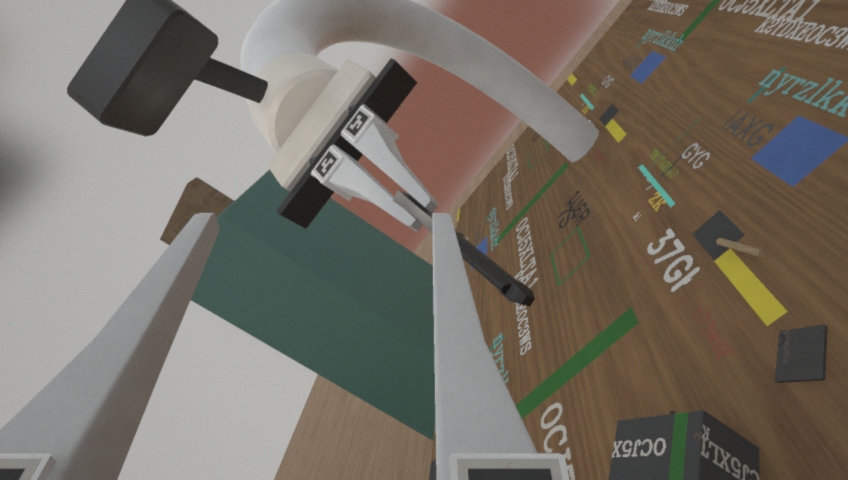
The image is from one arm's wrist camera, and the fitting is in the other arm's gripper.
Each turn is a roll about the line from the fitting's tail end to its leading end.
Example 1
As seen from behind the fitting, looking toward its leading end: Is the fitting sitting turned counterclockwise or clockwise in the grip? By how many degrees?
clockwise, 11.6°
